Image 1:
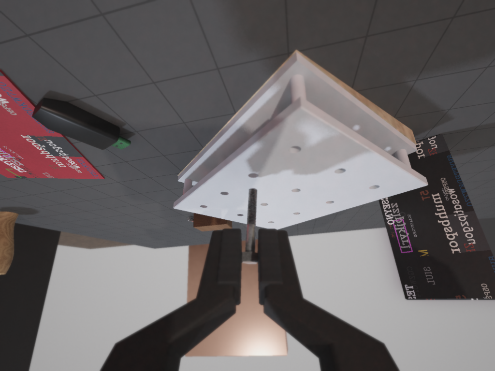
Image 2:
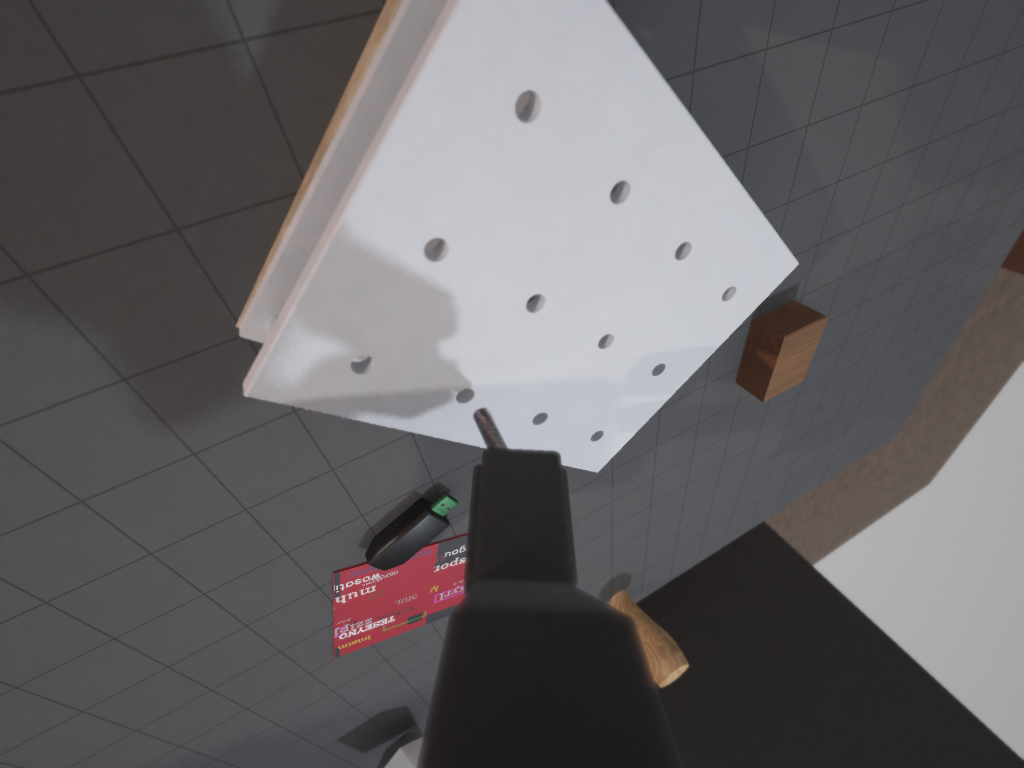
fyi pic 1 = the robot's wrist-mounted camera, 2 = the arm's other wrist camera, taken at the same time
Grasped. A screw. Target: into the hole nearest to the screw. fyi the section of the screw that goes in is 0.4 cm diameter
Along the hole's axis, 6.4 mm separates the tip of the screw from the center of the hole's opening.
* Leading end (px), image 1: (253, 189)
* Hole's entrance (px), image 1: (253, 175)
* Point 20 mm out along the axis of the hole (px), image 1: (252, 218)
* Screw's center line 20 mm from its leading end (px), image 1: (250, 234)
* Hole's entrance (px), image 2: (465, 396)
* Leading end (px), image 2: (481, 413)
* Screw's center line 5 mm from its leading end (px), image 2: (488, 429)
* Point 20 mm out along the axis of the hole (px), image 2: (499, 460)
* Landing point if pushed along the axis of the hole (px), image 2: (470, 394)
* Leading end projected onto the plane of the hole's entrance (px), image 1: (253, 176)
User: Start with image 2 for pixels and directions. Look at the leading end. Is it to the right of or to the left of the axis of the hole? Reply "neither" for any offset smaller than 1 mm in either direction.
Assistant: Right
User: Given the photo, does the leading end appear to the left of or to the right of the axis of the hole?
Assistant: Right
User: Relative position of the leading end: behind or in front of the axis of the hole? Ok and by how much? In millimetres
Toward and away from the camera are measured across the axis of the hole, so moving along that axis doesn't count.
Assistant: 0.5 mm behind
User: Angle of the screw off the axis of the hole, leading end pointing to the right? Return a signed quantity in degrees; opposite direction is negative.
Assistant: 2
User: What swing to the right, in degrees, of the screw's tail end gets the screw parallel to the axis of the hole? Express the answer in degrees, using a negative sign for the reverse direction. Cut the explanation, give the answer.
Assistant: 2
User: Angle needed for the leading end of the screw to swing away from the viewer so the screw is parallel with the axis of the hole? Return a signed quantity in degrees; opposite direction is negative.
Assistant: 1
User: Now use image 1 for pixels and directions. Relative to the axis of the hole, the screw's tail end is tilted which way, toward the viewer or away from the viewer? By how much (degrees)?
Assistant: 2 degrees toward
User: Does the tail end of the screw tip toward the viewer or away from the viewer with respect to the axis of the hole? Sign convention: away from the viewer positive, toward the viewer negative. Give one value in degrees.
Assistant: -2
